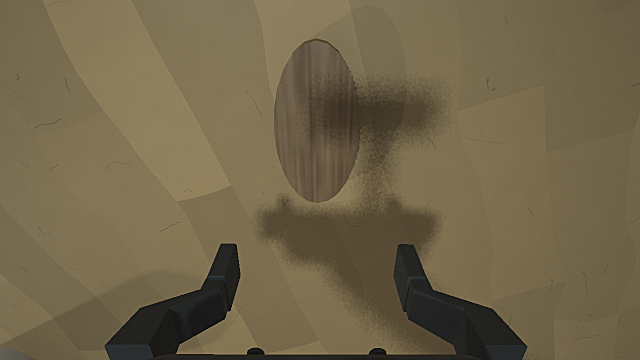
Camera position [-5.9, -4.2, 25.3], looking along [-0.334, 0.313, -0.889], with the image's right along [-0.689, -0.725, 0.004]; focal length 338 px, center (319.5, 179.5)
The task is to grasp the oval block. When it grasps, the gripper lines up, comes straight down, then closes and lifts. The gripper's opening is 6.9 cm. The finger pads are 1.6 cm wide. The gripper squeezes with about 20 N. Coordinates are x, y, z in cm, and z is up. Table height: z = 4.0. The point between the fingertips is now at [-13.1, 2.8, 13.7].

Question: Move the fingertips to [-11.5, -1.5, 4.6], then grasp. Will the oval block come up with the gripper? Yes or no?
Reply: No

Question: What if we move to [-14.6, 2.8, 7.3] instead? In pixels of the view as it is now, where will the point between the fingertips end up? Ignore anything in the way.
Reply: [333, 205]

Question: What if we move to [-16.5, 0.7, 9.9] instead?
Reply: [386, 229]
